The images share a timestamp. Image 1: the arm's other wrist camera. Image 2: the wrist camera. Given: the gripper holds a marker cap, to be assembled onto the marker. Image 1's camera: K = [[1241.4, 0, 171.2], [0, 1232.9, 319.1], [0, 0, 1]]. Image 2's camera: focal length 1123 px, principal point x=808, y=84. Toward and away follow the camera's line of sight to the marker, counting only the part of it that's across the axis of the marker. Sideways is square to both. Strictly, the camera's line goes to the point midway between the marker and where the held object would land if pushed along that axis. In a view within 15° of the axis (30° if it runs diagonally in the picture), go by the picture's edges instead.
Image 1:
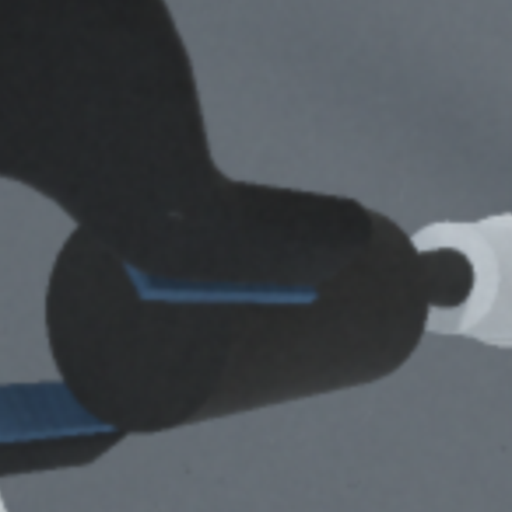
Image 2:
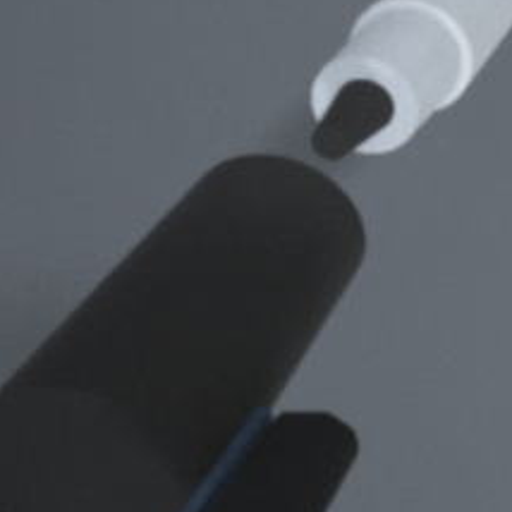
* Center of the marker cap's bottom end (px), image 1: x=346, y=295
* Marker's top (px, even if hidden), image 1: x=401, y=276
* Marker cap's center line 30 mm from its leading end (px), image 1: x=170, y=314
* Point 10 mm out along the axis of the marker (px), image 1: x=356, y=274
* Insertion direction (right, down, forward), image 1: [0.61, -0.01, 0.79]
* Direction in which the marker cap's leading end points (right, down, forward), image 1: [0.59, -0.07, 0.81]
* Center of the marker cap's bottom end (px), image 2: x=279, y=228
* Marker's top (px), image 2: x=330, y=143
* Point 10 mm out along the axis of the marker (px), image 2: x=293, y=182
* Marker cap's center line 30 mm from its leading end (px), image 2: x=119, y=433
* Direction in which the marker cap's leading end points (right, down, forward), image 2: [0.00, -0.44, 0.90]
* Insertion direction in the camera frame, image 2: [0.00, -0.38, 0.93]
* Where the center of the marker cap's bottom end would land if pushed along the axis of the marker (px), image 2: x=334, y=165
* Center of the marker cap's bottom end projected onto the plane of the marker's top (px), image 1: x=414, y=296

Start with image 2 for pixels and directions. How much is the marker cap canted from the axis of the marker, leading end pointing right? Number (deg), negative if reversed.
-2

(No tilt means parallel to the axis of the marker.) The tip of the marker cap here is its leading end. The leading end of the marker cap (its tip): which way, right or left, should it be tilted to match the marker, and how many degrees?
Right, 2°

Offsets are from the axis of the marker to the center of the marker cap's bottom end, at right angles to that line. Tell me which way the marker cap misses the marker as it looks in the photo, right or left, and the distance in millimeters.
Right, 2.0 millimeters

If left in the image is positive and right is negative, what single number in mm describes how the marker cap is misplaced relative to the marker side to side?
-2.0 mm

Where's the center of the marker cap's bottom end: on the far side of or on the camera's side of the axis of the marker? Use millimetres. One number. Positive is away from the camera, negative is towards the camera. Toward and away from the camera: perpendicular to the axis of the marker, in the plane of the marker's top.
2.0

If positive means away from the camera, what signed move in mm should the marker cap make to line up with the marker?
-2.0 mm

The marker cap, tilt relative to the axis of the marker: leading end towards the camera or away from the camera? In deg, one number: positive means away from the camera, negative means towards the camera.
-3

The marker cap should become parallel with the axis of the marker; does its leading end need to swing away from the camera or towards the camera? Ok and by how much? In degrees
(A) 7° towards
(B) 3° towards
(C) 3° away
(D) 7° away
C

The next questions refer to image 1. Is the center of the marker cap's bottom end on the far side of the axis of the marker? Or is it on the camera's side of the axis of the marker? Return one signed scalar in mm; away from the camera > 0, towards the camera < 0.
-1.7

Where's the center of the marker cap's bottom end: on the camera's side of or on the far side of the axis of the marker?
Camera's side
